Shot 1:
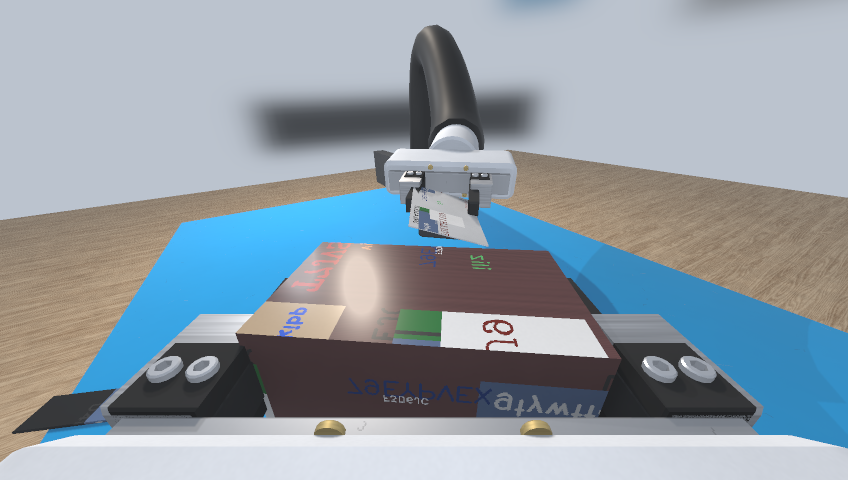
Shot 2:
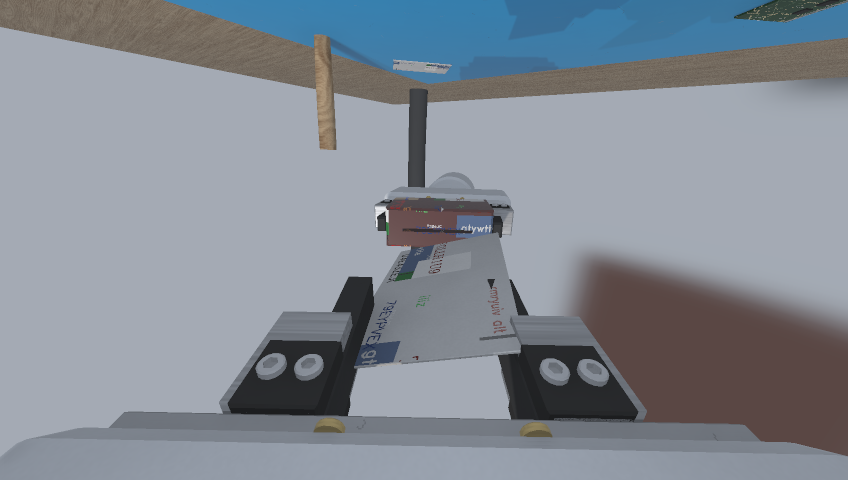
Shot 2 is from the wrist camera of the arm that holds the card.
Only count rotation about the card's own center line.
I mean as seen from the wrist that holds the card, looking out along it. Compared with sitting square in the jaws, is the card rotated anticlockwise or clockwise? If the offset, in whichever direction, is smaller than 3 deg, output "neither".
anticlockwise
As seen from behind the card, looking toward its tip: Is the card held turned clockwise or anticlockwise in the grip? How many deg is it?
anticlockwise, 16 deg
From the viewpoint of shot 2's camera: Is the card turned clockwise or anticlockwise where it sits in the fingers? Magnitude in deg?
anticlockwise, 16 deg
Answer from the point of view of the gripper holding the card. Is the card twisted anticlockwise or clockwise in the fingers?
anticlockwise
